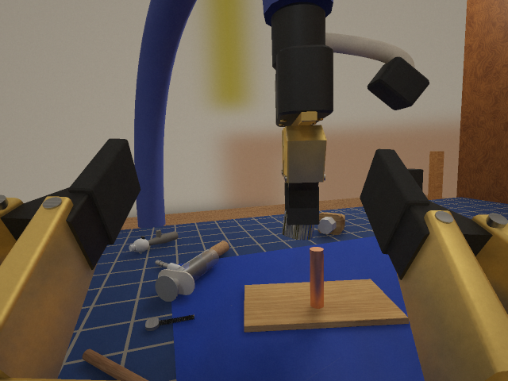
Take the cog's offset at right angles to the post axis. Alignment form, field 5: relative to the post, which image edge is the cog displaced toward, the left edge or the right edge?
Left edge
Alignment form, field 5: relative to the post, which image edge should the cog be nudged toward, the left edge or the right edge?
Right edge
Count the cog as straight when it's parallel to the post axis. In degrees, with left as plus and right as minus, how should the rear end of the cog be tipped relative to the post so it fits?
+8°
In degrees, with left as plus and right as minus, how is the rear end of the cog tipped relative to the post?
-8°
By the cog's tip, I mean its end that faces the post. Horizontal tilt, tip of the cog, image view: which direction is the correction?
Right
